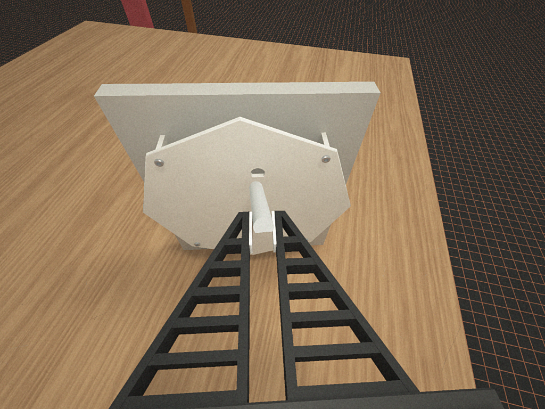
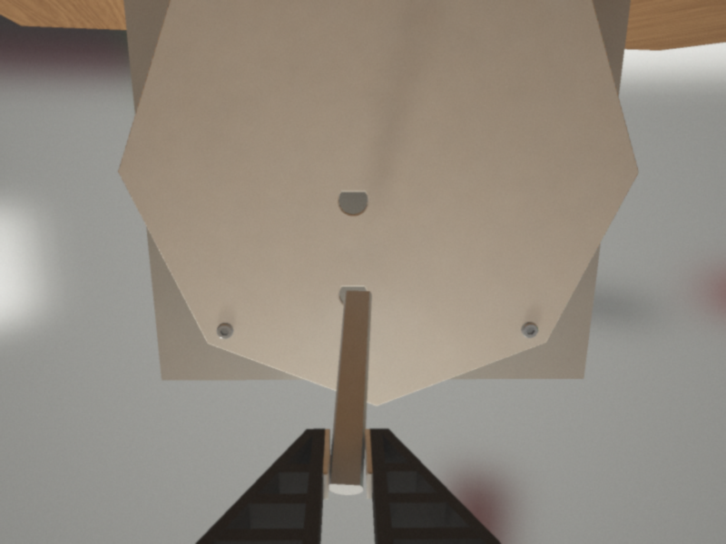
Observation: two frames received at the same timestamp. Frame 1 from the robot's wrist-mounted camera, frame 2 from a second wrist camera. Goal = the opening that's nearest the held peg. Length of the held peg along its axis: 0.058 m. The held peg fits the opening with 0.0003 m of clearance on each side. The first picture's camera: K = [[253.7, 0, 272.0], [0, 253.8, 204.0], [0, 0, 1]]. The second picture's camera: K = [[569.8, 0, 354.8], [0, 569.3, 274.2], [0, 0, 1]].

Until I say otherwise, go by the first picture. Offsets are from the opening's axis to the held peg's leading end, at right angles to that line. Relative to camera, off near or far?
Far

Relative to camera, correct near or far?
Near

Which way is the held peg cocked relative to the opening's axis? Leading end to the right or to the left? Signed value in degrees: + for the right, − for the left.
-3

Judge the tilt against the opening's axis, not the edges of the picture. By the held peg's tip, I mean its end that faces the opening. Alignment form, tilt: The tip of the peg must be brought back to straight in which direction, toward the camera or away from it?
The tip must be brought back 34° toward the camera.

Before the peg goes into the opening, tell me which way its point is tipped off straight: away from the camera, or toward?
Away

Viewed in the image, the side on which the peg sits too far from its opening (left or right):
Left

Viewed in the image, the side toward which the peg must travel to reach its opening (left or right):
Right
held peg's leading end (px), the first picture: (255, 187)
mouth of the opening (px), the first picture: (257, 173)
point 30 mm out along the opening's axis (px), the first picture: (258, 212)
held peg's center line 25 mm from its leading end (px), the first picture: (258, 200)
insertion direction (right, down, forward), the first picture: [-0.05, -0.80, 0.60]
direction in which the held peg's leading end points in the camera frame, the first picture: [-0.12, -0.33, 0.94]
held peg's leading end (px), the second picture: (358, 295)
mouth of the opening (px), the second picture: (353, 294)
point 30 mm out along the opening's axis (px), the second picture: (354, 329)
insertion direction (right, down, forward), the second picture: [-0.01, -0.27, 0.96]
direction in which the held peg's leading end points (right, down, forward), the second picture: [0.06, -0.76, 0.65]
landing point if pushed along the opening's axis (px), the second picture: (357, 286)
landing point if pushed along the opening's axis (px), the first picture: (255, 176)

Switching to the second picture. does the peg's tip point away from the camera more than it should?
no
